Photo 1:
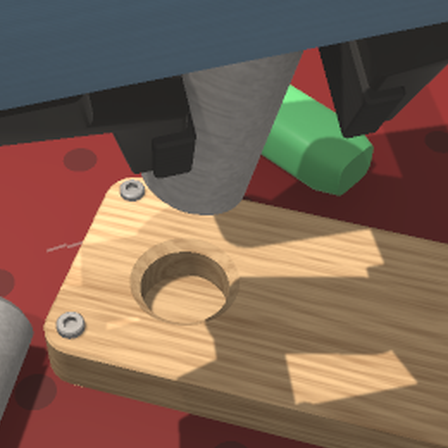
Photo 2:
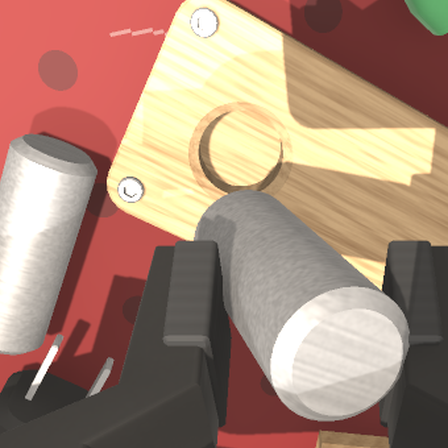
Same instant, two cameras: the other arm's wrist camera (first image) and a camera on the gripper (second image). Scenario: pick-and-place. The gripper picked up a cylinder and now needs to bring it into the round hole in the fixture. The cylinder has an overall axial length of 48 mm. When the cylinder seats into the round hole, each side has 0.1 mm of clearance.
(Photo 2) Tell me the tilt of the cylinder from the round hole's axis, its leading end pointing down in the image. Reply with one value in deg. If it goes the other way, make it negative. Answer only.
0
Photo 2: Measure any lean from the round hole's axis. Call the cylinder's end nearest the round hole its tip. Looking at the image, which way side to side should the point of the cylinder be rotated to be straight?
Right
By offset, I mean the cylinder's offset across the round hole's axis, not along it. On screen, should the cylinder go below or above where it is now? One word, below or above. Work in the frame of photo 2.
above
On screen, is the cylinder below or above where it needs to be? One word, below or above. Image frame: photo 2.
below
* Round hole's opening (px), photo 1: (185, 280)
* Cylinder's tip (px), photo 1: (190, 184)
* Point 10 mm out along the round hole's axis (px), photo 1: (185, 248)
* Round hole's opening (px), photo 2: (241, 156)
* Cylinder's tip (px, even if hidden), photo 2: (242, 238)
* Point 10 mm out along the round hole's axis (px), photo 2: (242, 167)
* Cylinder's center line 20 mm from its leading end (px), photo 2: (277, 279)
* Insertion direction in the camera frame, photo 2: [-0.09, -0.45, 0.89]
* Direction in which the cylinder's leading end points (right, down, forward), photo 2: [-0.33, -0.43, 0.84]
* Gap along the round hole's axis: 34.8 mm
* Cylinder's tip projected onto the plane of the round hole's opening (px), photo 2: (239, 185)
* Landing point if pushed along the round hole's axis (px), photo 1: (188, 305)
